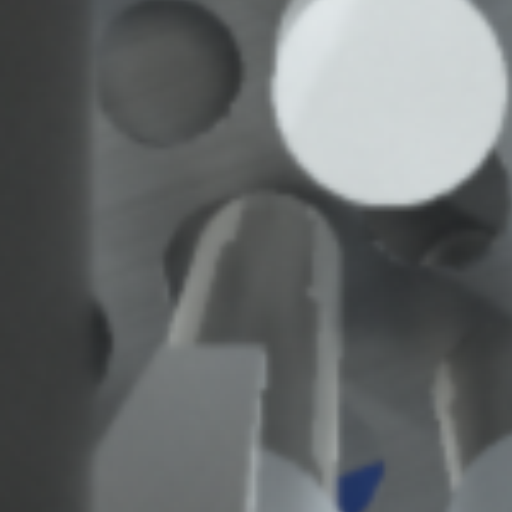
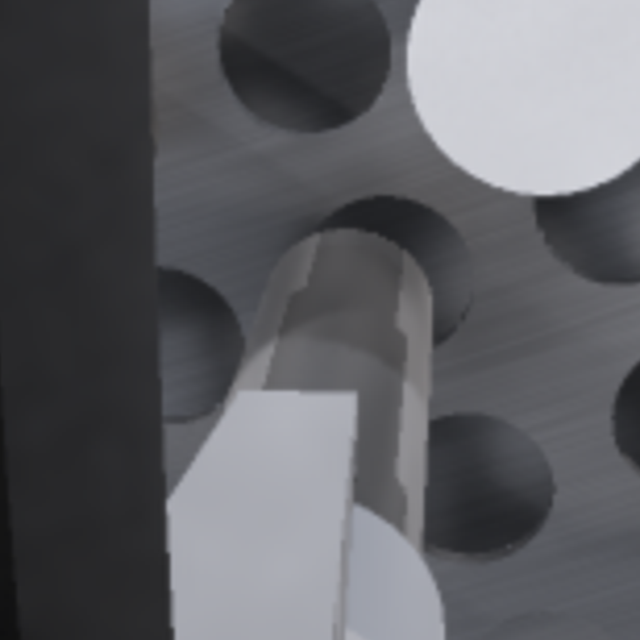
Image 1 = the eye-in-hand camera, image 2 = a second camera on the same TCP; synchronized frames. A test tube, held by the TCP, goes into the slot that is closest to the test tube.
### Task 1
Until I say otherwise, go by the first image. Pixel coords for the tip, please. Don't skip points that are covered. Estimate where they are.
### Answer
(268, 262)

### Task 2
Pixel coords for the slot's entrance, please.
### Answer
(237, 272)

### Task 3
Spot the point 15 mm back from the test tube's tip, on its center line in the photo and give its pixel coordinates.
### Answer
(259, 318)

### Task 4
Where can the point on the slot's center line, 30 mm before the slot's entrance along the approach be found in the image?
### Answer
(222, 396)

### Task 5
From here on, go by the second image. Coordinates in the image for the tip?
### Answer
(348, 305)

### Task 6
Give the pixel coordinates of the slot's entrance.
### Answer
(387, 278)

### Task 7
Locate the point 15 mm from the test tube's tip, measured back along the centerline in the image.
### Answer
(337, 364)

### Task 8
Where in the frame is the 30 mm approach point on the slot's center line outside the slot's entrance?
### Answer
(356, 402)

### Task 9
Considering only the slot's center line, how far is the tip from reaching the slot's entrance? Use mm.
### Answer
2.4 mm

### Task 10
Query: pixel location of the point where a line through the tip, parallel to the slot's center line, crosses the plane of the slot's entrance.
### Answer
(351, 296)

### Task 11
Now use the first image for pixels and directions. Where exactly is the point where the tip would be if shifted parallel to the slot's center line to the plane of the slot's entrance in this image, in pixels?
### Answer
(269, 254)

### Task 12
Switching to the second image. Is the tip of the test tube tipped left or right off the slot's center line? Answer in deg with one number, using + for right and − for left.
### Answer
-2

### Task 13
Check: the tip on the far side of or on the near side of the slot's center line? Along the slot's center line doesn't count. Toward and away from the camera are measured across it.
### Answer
far side

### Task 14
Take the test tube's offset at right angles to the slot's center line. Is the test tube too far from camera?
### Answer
Yes

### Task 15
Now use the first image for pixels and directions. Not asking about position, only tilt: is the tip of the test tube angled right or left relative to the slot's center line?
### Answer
right

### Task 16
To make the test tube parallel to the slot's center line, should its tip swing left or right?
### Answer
left
